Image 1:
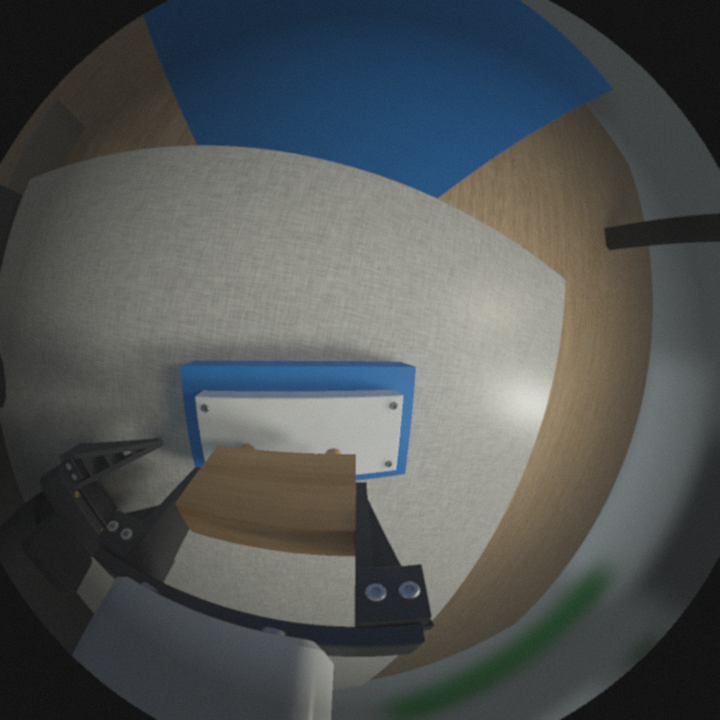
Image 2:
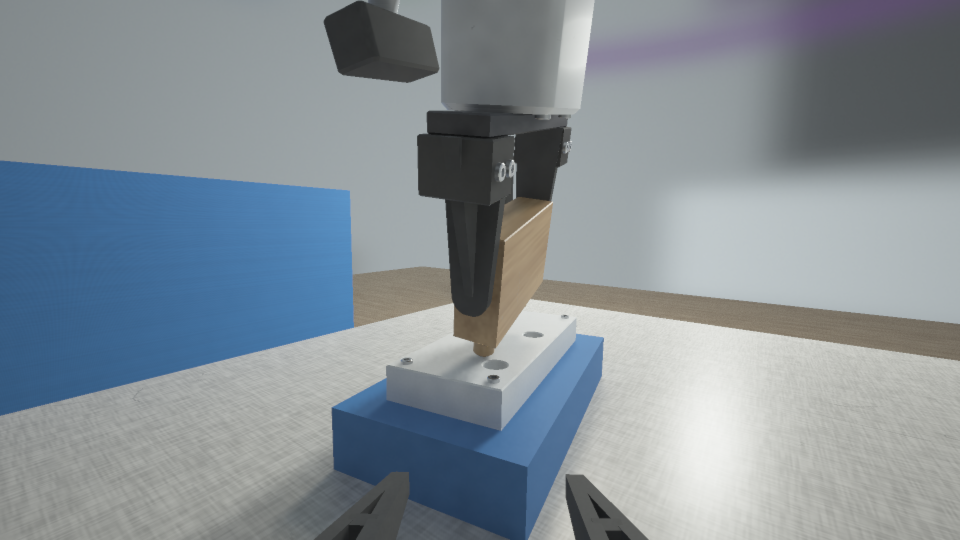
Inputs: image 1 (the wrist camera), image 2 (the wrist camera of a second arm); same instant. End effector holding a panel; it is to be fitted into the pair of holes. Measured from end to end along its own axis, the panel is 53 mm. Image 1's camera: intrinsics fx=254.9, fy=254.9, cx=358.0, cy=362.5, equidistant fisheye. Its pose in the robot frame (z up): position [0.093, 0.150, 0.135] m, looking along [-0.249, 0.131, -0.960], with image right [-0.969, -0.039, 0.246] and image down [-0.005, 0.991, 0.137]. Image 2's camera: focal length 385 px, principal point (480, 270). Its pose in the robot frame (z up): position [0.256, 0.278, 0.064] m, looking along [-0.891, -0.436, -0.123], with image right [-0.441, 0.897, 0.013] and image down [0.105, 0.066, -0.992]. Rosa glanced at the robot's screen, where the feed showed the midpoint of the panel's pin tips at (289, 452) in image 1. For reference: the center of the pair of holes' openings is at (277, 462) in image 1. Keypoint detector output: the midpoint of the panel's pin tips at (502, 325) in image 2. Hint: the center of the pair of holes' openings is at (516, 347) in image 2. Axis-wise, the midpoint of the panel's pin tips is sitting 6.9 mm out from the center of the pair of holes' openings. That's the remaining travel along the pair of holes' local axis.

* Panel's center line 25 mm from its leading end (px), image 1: (277, 486)
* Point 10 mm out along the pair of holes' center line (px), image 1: (277, 471)
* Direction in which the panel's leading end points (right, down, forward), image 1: [-0.01, -0.29, 0.96]
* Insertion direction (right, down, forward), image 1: [-0.25, -0.14, 0.96]
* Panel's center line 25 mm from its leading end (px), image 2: (507, 276)
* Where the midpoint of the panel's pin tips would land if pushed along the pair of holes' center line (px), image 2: (502, 340)
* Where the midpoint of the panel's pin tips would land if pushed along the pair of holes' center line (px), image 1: (289, 446)
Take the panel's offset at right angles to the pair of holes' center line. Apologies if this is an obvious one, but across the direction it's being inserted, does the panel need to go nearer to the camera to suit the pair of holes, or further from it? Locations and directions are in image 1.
further
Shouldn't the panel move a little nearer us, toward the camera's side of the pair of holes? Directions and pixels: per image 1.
No
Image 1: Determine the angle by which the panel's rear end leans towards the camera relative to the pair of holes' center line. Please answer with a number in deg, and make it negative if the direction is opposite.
-11
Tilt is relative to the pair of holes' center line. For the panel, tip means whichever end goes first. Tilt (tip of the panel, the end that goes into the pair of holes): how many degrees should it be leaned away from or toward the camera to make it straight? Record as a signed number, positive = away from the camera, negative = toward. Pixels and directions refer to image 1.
11°
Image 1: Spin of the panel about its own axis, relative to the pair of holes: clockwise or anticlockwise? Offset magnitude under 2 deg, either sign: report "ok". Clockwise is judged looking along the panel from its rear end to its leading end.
Anticlockwise
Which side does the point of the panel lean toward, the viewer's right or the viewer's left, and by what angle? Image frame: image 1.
The viewer's right, 12°
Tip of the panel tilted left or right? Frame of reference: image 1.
Right
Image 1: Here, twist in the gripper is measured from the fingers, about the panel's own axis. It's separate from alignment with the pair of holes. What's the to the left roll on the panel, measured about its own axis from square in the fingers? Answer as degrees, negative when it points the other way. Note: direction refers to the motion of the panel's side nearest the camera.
0
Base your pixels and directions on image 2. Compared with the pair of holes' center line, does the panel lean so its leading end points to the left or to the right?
Left
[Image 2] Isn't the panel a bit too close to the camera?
No
